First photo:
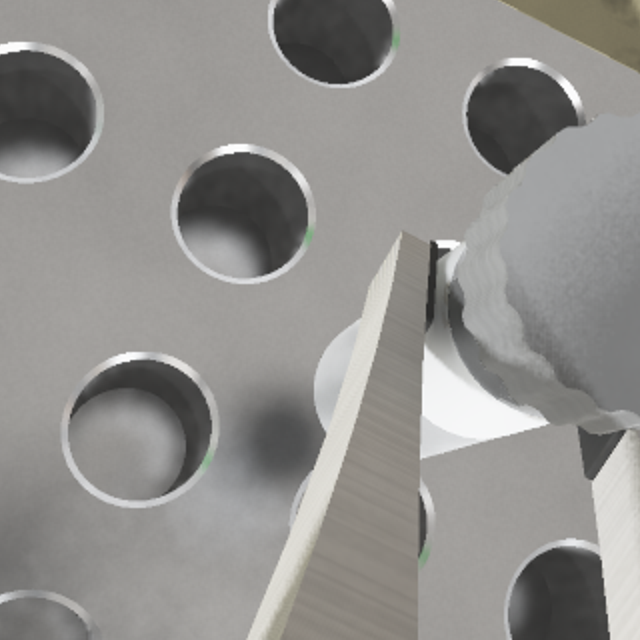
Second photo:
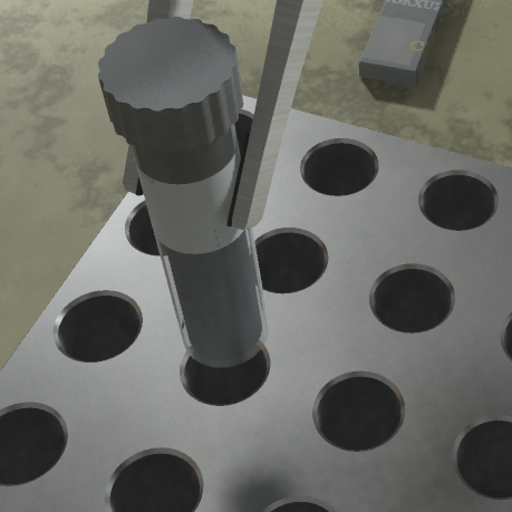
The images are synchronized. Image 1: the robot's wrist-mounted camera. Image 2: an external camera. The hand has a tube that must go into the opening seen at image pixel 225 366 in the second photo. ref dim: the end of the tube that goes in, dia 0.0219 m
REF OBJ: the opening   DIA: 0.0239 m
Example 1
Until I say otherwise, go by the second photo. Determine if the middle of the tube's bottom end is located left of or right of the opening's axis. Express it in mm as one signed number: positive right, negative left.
2.2

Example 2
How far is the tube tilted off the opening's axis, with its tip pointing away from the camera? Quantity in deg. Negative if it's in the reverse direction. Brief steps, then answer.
Tip at (226, 333)
50 mm back along its center line: (198, 206)
If it were straight, that would be at (198, 206)
The difference has a component of 0.0 px away from the camera
At about 3.31 px/mm, that's 0.0 / 3.31 = 0.0 mm
Its back end leans asin(0.0 / 50) = 0° that way
Final answer: 0

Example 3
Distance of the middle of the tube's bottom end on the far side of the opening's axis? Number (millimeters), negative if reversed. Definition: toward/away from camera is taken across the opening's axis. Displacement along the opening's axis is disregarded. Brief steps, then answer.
The second photo: tip at (226, 333), opening at (225, 366)
The first photo: tip at (384, 391), opening at (363, 524)
Let g be the gap along the axis, d the offset away from the second photo's camera, and s the offset to the right in the second photo
s ≈ 2.2 mm
In the second photo it looks 8.1 mm out along the axis: 0.56 g + 0.83 d = 8.1
In the first photo it looks -18.7 mm across the axis (down is positive): 0.99 d + 0.13 s = -18.7
Solving: g = 42.9 mm, d = -19.2 mm
Final answer: -19.2
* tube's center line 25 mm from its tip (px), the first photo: (430, 368)
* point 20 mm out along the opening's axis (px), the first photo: (391, 520)
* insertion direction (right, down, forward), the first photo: [-0.32, 0.28, 0.91]
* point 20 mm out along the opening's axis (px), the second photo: (216, 327)
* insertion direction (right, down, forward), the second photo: [-0.01, 0.67, 0.74]
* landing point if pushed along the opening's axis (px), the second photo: (245, 420)
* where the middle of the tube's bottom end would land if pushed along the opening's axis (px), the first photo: (326, 419)
